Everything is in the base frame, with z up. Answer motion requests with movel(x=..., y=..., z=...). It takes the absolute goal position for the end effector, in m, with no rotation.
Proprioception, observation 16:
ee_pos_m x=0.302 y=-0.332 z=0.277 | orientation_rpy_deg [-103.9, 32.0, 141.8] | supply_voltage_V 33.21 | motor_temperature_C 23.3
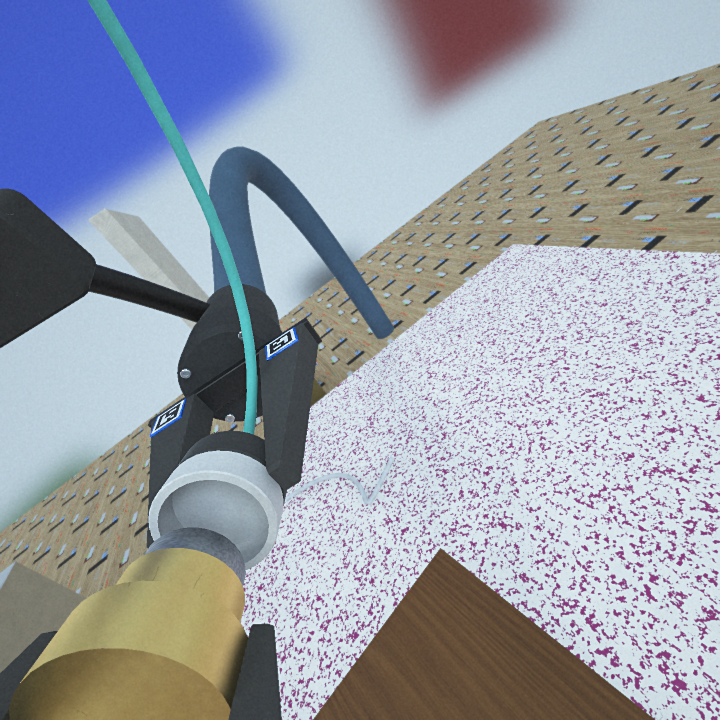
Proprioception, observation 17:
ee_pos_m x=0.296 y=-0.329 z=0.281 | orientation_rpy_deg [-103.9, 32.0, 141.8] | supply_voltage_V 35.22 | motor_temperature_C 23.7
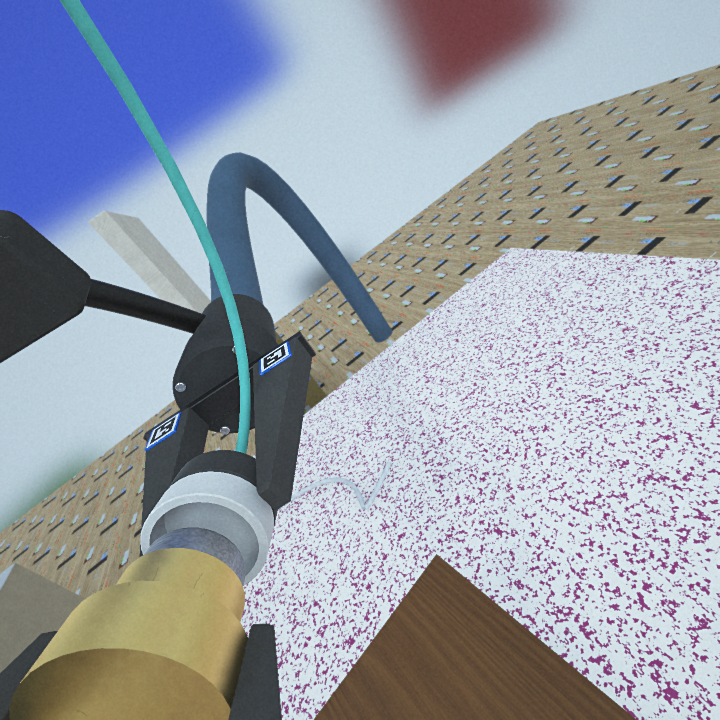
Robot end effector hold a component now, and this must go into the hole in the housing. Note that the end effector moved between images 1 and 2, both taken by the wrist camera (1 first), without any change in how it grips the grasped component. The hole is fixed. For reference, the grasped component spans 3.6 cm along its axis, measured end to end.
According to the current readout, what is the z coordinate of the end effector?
0.281
